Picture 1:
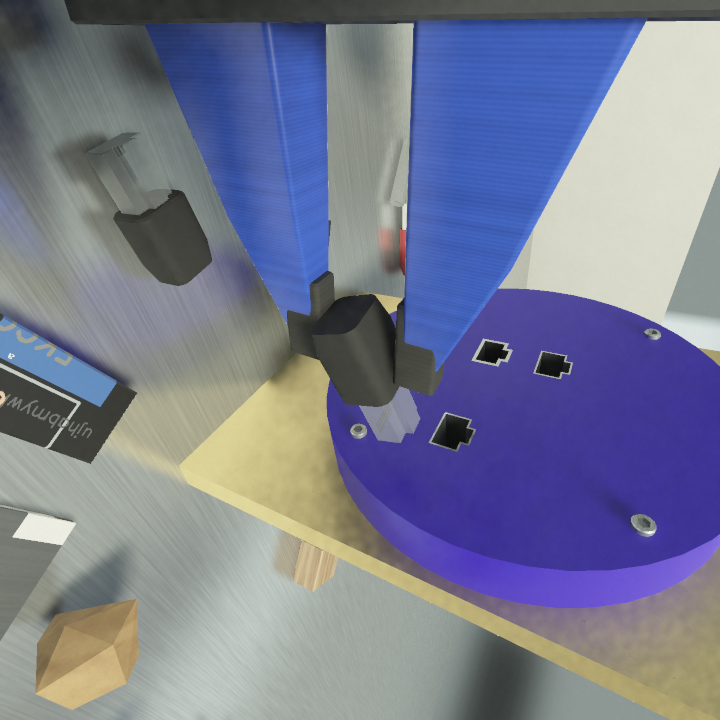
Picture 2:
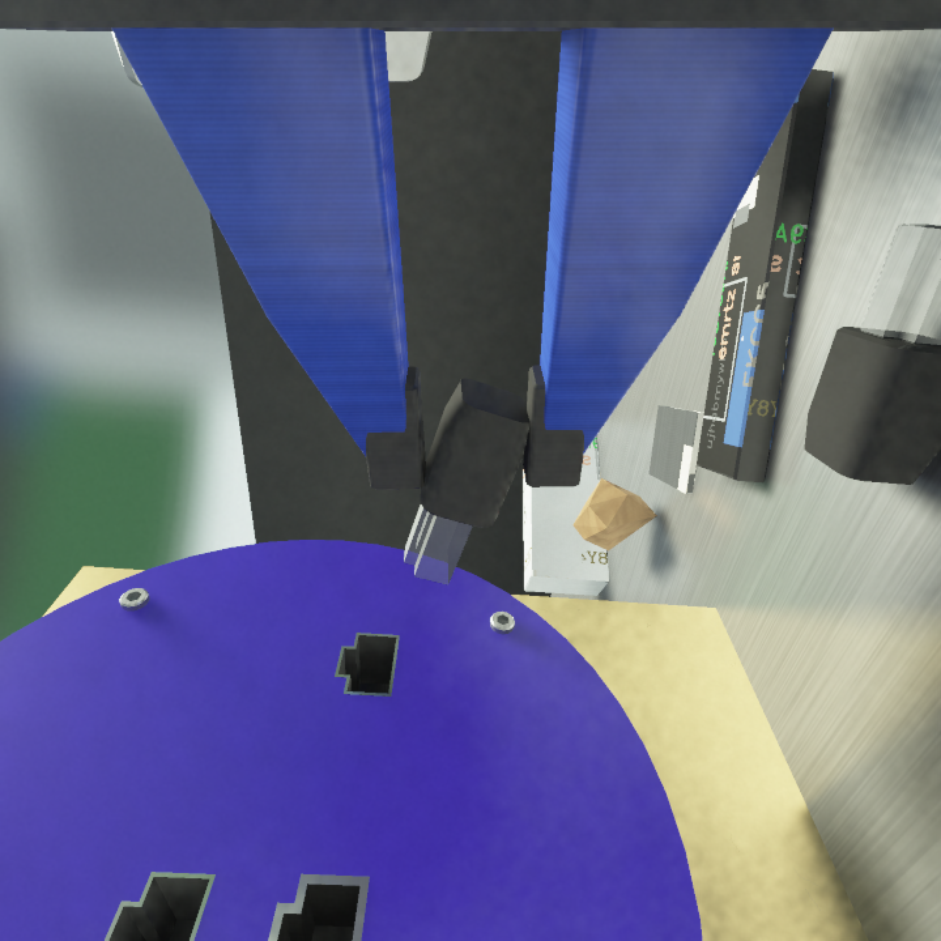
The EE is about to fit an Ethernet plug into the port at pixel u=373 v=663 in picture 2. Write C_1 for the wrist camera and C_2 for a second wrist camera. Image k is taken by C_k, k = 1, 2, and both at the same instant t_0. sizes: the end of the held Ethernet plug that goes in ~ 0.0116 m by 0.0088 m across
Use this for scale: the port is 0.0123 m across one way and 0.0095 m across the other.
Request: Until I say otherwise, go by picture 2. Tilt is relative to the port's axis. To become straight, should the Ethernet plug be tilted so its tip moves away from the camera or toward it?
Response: It should be tilted so its tip moves away from the camera.
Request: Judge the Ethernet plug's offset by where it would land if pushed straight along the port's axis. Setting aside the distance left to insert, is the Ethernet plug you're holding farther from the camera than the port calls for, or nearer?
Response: Farther
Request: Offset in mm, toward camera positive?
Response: -13.5 mm
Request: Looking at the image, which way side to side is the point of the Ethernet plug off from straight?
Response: Left
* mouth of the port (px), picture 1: [450, 431]
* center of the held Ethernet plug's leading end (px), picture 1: [398, 424]
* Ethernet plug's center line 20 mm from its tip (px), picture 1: [369, 367]
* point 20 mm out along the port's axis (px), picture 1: [452, 377]
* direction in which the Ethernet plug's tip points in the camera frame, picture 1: [0.37, 0.75, 0.55]
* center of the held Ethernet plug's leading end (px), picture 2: [431, 562]
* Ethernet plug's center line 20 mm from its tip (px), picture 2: [465, 476]
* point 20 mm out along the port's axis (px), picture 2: [372, 586]
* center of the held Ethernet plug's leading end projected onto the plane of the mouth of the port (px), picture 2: [428, 606]
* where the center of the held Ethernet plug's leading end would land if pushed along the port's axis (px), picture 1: [400, 456]
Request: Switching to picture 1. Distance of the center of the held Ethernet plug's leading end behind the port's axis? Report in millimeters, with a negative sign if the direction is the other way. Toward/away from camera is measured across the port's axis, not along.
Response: -9.6
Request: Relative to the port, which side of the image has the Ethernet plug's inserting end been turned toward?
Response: Right
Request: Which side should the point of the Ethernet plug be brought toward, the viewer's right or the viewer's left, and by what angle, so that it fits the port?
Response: The viewer's left, 15.9°
